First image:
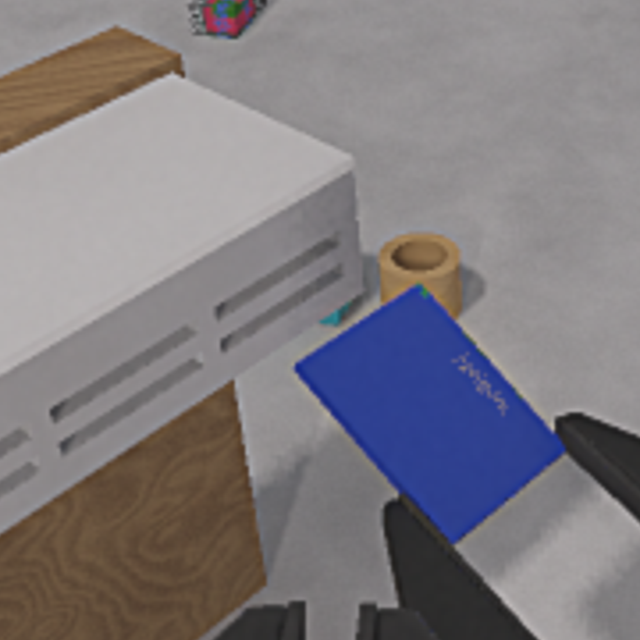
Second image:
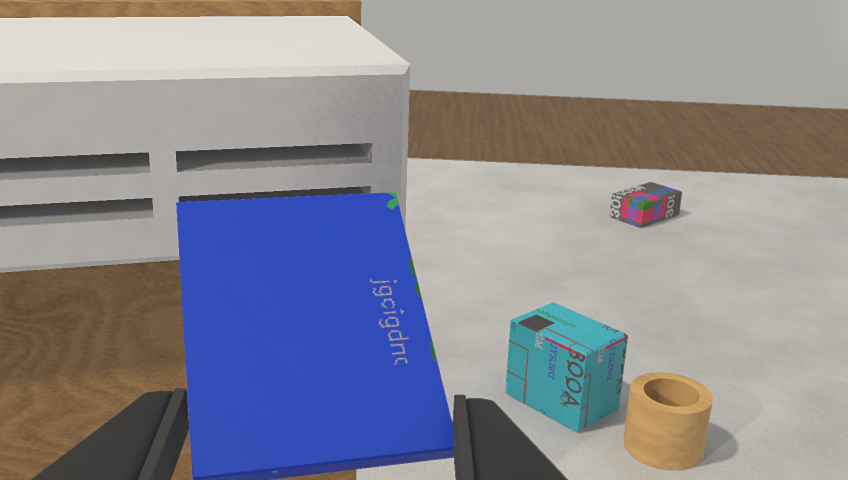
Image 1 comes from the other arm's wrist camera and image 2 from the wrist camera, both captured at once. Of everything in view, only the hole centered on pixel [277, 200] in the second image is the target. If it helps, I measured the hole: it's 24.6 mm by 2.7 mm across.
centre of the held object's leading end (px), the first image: [357, 323]
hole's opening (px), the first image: [284, 307]
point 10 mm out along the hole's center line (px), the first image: [332, 334]
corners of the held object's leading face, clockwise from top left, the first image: [296, 361], [419, 281], [414, 288], [292, 369]
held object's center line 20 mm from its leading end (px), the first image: [452, 432]
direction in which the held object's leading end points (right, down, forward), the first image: [-0.66, -0.74, 0.12]
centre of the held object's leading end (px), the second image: [288, 202]
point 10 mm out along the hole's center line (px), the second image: [288, 228]
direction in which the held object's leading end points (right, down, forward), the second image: [-0.20, -0.78, 0.60]
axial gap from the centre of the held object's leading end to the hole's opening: 16 mm
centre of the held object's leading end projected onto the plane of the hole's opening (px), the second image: [269, 159]
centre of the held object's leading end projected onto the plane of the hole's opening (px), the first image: [275, 279]

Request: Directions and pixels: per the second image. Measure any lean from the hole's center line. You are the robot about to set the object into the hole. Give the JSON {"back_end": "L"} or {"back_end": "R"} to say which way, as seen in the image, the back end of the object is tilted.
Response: {"back_end": "L"}

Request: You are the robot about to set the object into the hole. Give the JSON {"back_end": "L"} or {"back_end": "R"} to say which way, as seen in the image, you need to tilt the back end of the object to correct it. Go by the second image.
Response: {"back_end": "R"}

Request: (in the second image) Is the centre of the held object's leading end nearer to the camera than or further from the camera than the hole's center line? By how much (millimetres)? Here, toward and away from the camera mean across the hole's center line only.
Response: 6 mm nearer

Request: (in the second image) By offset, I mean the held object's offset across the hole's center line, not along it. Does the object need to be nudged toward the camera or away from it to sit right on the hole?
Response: Away from it

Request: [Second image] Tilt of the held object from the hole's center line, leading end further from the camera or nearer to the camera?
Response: nearer

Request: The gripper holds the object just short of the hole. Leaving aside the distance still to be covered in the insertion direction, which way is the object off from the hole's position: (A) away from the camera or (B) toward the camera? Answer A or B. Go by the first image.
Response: B

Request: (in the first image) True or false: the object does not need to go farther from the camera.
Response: False

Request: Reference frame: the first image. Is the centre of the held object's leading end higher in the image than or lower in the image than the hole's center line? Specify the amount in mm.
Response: 3 mm higher

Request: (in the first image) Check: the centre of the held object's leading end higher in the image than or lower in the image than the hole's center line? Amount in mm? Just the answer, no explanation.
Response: 3 mm higher
